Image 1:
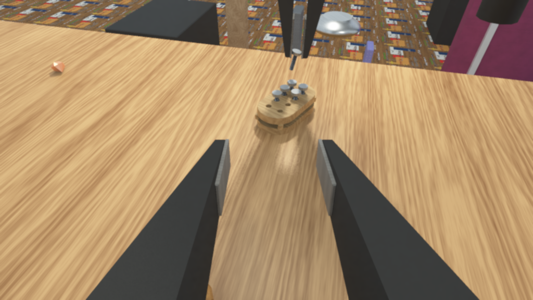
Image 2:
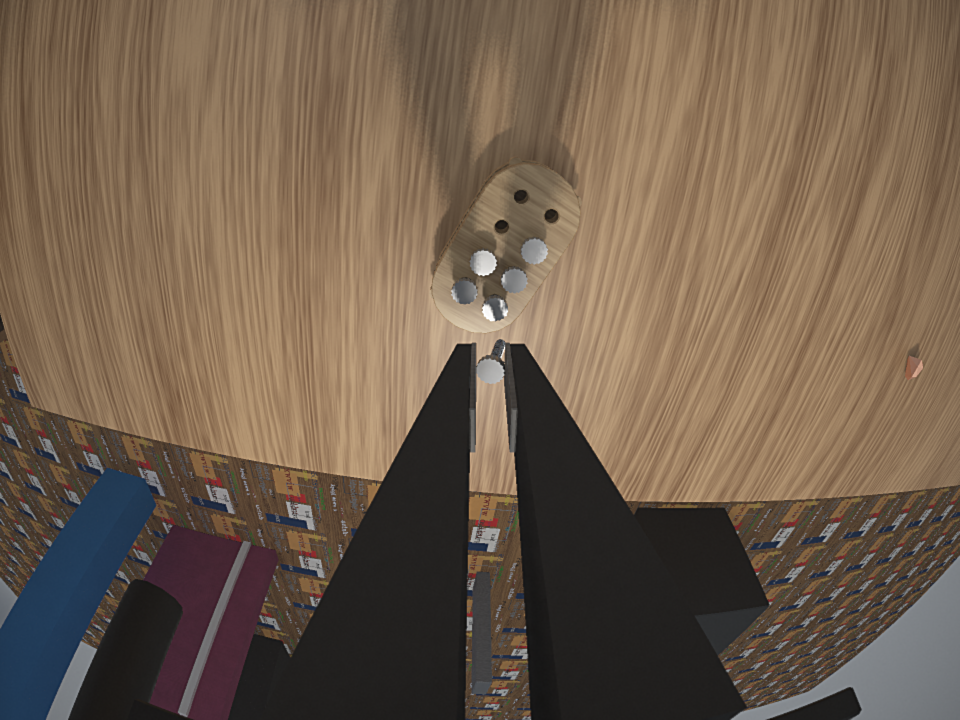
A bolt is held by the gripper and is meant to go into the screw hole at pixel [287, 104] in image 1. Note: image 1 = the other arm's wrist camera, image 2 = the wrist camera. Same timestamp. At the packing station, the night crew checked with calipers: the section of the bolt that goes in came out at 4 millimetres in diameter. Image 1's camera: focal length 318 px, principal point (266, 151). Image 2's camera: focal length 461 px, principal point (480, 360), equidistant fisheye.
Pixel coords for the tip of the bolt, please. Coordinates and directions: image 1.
(291, 69)
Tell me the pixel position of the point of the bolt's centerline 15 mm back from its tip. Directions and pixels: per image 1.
(295, 56)
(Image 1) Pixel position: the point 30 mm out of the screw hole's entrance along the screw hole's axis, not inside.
(290, 75)
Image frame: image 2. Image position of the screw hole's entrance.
(501, 227)
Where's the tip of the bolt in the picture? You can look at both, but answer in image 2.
(500, 343)
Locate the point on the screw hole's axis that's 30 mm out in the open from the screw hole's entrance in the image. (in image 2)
(506, 249)
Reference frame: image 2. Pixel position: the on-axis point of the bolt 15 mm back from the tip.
(493, 363)
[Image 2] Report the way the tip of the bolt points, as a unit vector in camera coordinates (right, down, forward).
[0.21, -0.48, 0.85]
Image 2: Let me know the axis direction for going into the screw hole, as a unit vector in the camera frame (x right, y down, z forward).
[0.00, -0.50, 0.87]
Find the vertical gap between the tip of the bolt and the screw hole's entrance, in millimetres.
16.2
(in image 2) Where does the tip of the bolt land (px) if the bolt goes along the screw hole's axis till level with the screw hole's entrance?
(499, 324)
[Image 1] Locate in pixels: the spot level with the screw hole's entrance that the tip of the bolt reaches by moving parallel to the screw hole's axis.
(290, 83)
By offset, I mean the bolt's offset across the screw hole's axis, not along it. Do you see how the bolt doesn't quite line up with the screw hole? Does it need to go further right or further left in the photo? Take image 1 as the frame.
It needs to go further left.
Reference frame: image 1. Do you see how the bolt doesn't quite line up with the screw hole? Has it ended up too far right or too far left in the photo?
It's ended up too far right.
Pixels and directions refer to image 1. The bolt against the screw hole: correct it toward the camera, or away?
toward the camera
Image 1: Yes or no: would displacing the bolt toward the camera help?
Yes
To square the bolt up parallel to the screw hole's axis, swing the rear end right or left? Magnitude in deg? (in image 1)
12° left
